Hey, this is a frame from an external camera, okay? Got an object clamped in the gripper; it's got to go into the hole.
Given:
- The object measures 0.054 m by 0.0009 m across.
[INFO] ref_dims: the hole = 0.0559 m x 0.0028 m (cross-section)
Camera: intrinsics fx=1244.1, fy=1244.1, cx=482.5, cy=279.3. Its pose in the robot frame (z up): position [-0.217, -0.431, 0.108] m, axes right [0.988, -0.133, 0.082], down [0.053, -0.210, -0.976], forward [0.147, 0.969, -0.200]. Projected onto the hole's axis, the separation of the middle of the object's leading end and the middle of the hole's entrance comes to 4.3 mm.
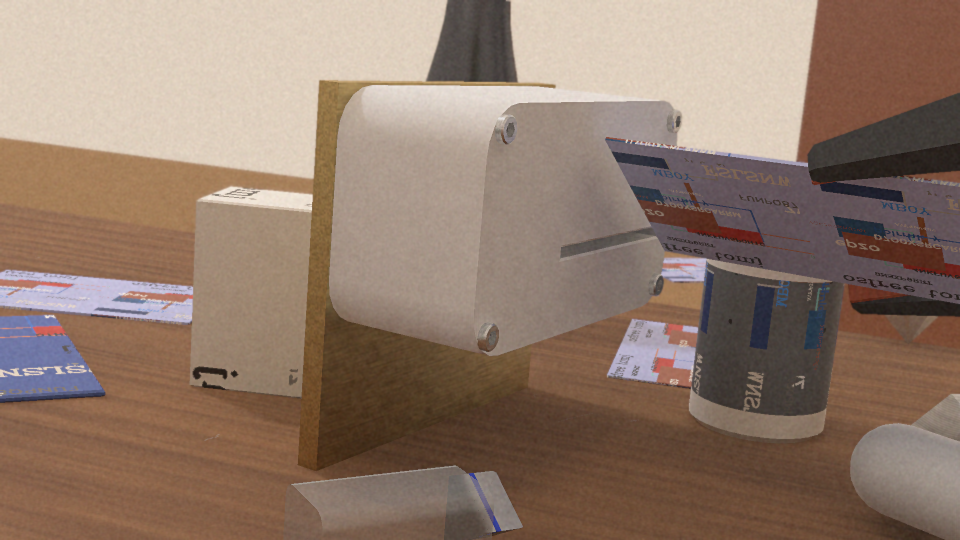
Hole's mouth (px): [613, 241]
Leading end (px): [636, 197]
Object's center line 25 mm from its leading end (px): [728, 212]
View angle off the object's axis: 66°
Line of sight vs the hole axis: 65°
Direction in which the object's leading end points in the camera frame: [-0.84, -0.18, 0.51]
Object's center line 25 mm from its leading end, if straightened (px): [728, 212]
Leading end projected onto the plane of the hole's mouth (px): [621, 195]
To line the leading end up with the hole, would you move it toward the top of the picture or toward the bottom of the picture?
Down
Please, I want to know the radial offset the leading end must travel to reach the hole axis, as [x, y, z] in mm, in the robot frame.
[-1.3, -1.6, -12.0]
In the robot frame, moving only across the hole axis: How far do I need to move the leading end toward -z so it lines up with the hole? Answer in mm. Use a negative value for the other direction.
12.0
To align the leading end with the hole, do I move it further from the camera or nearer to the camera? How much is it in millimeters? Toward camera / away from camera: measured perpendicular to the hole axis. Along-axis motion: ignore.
0.2 mm nearer
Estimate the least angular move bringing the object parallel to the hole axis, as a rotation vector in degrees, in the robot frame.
[0, 0, 0]
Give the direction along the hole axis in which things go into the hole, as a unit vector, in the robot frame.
[-0.77, 0.64, 0.00]
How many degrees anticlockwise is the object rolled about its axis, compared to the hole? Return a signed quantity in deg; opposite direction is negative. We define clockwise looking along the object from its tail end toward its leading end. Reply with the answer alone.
-36
